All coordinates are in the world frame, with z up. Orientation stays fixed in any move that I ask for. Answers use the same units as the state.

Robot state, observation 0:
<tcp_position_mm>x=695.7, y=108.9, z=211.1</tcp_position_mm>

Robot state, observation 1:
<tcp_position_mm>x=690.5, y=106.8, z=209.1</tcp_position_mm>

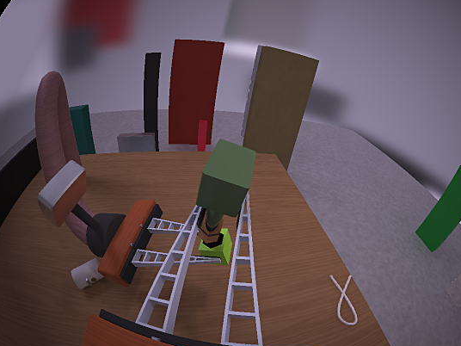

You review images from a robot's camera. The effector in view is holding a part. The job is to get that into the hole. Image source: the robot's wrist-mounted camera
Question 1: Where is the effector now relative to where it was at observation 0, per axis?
x=-5.2, y=-2.1, z=-2.0
